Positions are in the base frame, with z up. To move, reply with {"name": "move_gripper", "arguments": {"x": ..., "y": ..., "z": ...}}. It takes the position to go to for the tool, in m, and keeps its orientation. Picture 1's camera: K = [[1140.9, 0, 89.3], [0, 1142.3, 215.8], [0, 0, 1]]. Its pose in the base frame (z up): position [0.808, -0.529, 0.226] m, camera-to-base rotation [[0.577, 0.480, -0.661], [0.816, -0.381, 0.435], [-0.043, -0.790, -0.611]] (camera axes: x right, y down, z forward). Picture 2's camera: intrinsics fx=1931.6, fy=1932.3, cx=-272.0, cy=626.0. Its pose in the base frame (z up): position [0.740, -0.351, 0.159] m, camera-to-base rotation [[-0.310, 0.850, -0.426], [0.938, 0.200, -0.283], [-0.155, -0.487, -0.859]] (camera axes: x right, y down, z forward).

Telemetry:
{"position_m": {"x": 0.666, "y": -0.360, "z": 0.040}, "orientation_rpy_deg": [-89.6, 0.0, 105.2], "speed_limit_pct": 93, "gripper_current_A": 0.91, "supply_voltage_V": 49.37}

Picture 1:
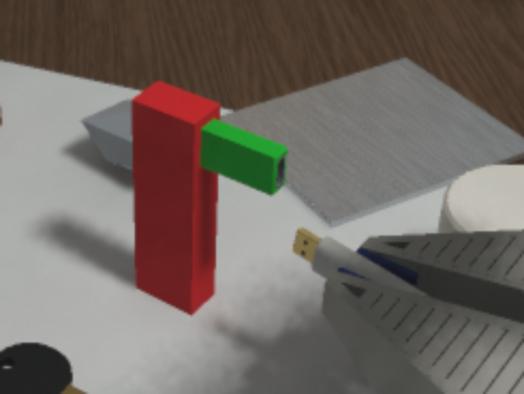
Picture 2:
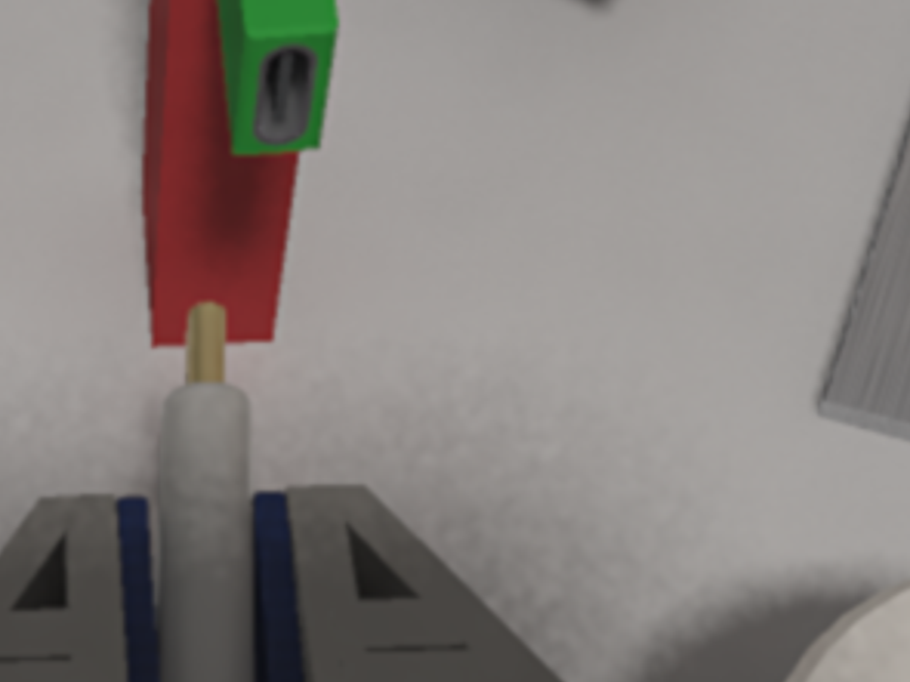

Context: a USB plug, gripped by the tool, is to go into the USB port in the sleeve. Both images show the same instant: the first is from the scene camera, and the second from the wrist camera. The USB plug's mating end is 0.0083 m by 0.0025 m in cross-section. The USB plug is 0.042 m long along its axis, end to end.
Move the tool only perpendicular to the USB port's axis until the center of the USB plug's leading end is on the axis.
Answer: {"name": "move_gripper", "arguments": {"x": 0.665, "y": -0.355, "z": 0.054}}

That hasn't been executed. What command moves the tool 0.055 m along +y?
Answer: {"name": "move_gripper", "arguments": {"x": 0.666, "y": -0.305, "z": 0.040}}

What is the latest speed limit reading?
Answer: 93%
